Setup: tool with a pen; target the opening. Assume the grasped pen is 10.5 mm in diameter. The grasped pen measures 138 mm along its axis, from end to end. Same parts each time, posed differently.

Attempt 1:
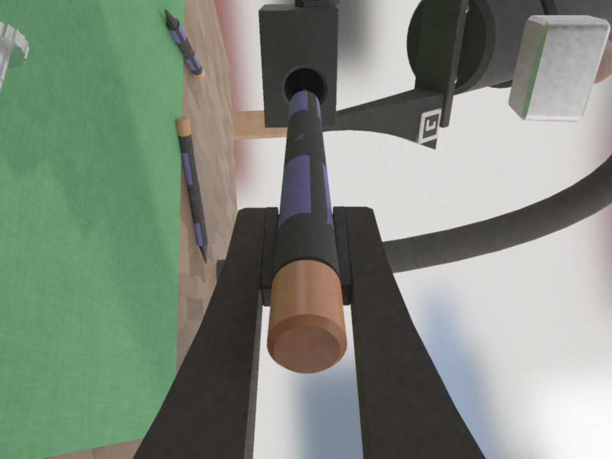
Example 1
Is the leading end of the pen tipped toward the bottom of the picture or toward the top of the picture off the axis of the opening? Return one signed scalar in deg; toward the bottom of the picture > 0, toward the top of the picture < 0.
0
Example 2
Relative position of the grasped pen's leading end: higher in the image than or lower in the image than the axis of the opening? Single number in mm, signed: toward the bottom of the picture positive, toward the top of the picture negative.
0.0
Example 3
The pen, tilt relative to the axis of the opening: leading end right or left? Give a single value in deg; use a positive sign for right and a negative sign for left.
0
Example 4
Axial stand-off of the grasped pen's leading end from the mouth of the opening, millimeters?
Hard to tell from nearly end-on: about 0 to 9 mm. A look from the side would settle it.

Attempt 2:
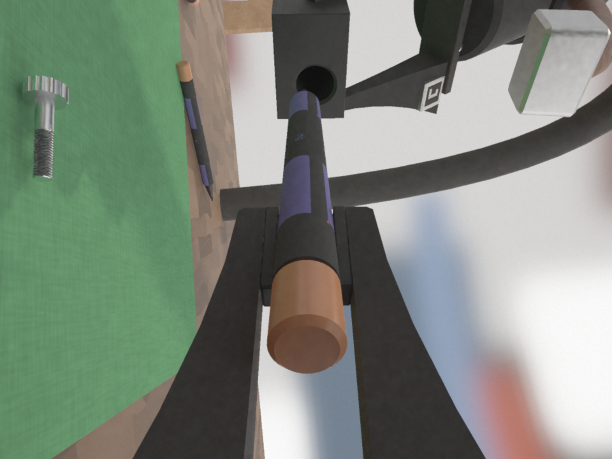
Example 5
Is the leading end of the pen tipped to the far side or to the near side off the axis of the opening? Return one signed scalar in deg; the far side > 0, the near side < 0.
13
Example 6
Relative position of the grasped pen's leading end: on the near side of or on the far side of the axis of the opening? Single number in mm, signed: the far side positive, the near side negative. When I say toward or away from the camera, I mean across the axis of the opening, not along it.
-3.6
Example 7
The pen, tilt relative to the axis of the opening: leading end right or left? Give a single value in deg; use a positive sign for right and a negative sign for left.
0
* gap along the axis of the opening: 10.9 mm

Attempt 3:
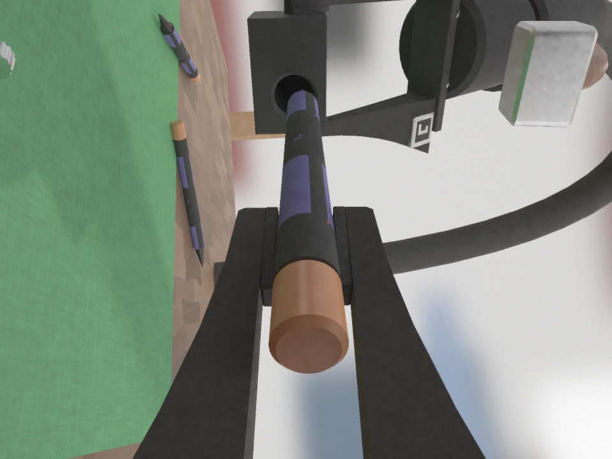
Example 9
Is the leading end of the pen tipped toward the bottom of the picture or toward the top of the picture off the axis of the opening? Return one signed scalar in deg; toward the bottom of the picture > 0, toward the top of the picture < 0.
0
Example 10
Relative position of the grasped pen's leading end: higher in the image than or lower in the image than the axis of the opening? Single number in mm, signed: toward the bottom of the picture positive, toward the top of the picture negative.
-2.5
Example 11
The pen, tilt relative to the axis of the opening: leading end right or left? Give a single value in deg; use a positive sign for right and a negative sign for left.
0
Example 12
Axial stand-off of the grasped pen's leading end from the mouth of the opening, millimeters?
Hard to tell from nearly end-on: about 0 to 9 mm. A look from the side would settle it.

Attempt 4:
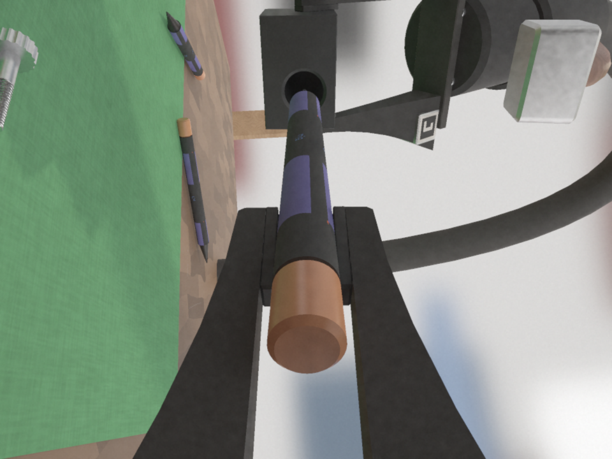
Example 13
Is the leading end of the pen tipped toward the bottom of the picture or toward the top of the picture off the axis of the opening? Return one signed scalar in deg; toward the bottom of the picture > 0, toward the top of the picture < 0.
0
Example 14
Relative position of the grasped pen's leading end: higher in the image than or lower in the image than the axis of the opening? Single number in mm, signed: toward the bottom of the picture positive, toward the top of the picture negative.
-2.0
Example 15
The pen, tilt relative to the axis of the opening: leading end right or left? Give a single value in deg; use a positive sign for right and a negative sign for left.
0
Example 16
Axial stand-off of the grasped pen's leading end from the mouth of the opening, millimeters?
Hard to tell from nearly end-on: about 0 to 14 mm. A look from the side would settle it.

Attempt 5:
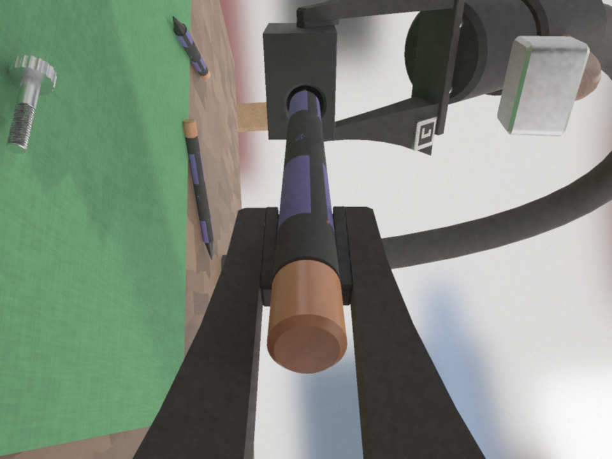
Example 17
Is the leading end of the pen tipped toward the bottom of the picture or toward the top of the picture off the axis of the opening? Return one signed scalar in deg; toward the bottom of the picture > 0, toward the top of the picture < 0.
1
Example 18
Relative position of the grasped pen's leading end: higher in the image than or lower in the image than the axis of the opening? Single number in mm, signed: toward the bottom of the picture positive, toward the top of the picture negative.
-9.1
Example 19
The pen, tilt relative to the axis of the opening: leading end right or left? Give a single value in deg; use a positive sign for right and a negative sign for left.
-1
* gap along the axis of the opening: 11.7 mm

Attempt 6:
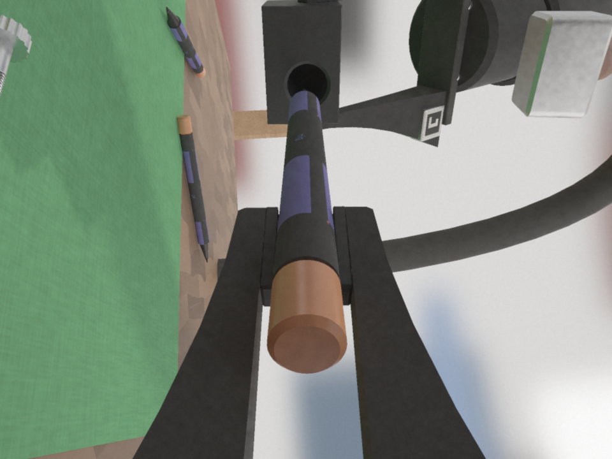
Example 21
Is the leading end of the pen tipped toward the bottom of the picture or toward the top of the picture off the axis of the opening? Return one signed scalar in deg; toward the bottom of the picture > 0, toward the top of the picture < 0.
0
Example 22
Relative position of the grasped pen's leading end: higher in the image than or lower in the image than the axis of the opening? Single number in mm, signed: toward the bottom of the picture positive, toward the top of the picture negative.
1.5
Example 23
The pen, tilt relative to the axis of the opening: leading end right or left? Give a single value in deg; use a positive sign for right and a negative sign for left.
0
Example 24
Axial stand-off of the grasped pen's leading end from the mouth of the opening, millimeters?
Hard to tell from nearly end-on: about 0 to 9 mm. A look from the side would settle it.
